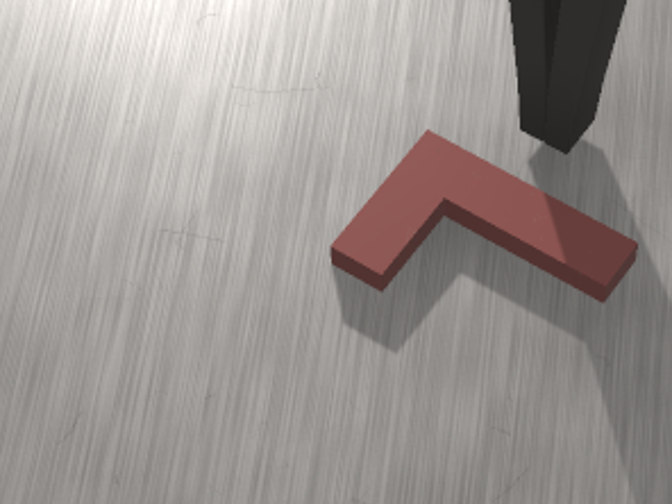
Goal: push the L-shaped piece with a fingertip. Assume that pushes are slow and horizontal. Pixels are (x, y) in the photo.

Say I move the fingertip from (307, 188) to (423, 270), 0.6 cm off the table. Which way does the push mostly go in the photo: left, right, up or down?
right

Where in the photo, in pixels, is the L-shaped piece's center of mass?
(475, 219)

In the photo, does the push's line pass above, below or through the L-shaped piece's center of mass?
Below it

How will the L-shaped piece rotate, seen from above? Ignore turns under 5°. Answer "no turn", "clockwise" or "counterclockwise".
counterclockwise
